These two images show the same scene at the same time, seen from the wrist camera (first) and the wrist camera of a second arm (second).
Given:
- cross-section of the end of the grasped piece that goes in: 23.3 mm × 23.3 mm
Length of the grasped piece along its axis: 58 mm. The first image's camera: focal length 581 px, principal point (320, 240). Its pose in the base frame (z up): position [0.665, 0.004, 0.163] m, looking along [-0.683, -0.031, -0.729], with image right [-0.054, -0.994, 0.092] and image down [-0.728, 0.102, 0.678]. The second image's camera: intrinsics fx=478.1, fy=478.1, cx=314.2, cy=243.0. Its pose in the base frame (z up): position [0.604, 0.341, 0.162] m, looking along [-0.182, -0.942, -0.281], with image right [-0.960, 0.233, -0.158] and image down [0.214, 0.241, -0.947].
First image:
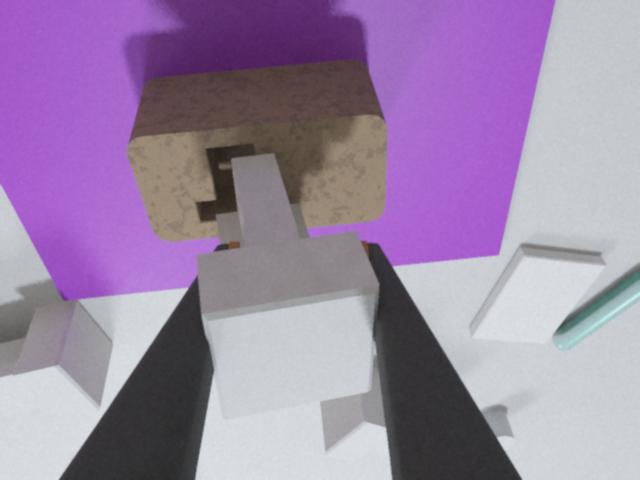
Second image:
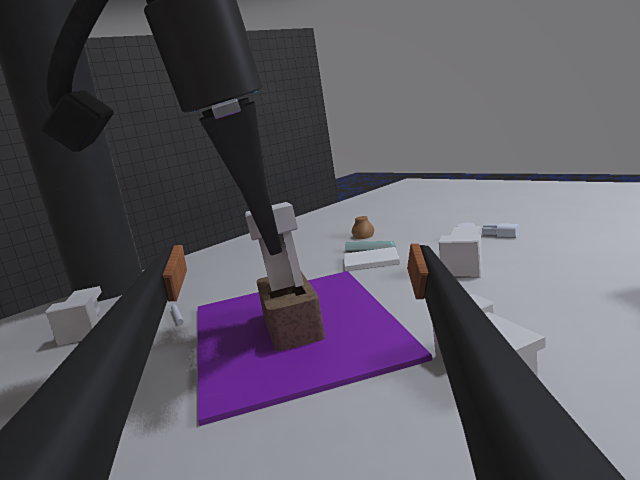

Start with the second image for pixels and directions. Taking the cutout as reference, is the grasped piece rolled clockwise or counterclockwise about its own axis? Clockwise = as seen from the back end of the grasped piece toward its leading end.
Clockwise
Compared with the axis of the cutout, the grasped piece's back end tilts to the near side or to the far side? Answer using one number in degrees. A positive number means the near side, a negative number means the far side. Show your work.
If it were straight, the grasped piece would be seen about 69° from end-on
It's seen about 76° from end-on
Its back end leans 76 - 69 = 7° to the far side, so its leading end points to the near side
Answer: -7
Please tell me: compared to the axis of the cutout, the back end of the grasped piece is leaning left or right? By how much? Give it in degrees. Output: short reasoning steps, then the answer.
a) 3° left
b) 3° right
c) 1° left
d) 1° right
Leading end at (286, 285)
20 mm back along its center line: (280, 259)
If it were straight, that would be at (281, 259)
The difference has a component of 1.5 px left
At about 1.39 px/mm, that's 1.5 / 1.39 = 1.1 mm
Its back end leans asin(1.1 / 20) = 3° that way, so its leading end points right
Answer: a
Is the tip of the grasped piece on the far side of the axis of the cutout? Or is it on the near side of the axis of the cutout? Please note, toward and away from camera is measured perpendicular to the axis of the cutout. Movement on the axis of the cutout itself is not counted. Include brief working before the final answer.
The second image: leading end at (286, 285), cutout at (286, 291)
The first image: leading end at (256, 192), cutout at (236, 184)
Let g be the gap along the axis, d the offset away from the second image's camera, and s the offset to the right in the second image
s ≈ 1.0 mm
In the second image it looks 4.2 mm out along the axis: 0.93 g + 0.36 d = 4.2
In the first image it looks 5.3 mm across the axis (right is positive): 1.0 d + 0.05 s = 5.3
Solving: g = 2.5 mm, d = 5.2 mm
Answer: Far side
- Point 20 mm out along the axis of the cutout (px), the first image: (235, 233)
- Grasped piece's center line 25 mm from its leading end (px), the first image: (270, 251)
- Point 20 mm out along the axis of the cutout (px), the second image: (281, 265)
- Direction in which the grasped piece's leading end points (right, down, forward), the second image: [0.23, 0.96, 0.16]
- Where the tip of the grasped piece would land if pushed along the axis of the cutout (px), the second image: (287, 288)
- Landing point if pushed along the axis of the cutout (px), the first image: (256, 186)
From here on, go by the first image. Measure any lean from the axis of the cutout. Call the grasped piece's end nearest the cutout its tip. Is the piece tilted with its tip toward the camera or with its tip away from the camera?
It's tilted 3° with its tip away from the camera.
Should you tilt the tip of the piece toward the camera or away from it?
toward
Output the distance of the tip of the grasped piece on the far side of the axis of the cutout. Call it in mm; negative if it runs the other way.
0.9
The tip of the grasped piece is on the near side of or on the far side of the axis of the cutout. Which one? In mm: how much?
Far side, 0.9 mm
